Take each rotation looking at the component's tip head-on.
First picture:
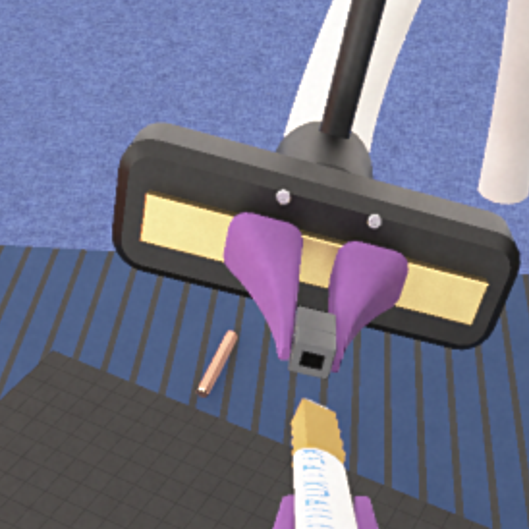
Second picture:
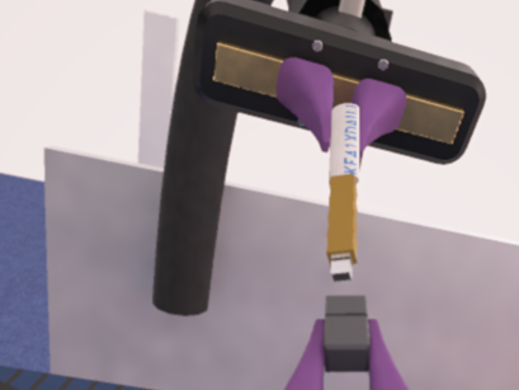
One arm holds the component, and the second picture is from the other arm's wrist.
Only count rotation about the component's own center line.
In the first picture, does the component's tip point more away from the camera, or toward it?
away

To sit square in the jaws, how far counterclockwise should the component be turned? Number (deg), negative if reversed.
-25.0
